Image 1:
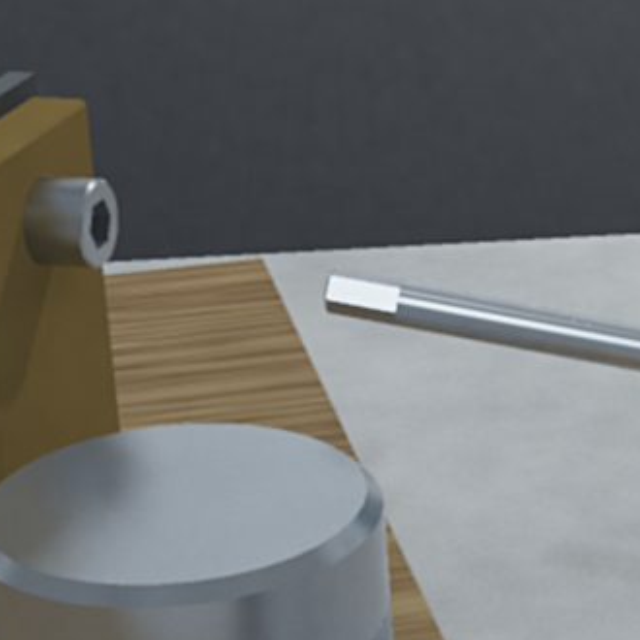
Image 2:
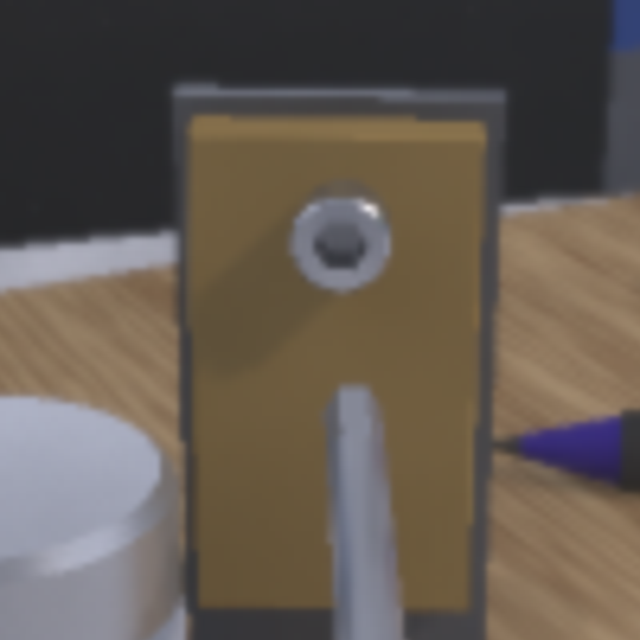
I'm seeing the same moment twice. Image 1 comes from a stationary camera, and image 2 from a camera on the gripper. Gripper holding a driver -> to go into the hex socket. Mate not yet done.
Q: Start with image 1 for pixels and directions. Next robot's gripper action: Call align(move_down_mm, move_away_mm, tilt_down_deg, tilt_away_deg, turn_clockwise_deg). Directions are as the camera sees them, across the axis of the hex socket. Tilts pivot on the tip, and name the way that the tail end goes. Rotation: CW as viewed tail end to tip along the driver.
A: align(-6.9, -5.5, -7, -7, 0)
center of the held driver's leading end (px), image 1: (329, 289)
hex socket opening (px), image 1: (100, 224)
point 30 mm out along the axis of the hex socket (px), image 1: (307, 237)
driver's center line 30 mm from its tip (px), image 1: (544, 330)
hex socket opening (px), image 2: (340, 246)
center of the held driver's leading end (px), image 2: (352, 407)
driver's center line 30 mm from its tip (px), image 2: (364, 567)
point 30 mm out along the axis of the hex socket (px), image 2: (329, 330)
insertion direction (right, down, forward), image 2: [-0.06, -0.40, 0.91]
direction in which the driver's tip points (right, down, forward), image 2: [-0.12, -0.54, 0.83]
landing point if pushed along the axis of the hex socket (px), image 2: (361, 310)
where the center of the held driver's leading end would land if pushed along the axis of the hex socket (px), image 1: (114, 275)

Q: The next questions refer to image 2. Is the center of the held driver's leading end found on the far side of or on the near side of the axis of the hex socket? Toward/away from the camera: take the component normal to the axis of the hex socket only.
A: far side

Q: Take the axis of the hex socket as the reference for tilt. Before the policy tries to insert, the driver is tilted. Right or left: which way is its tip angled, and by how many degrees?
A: Left, 5 degrees

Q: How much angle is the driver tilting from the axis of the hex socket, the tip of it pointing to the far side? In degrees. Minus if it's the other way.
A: -8
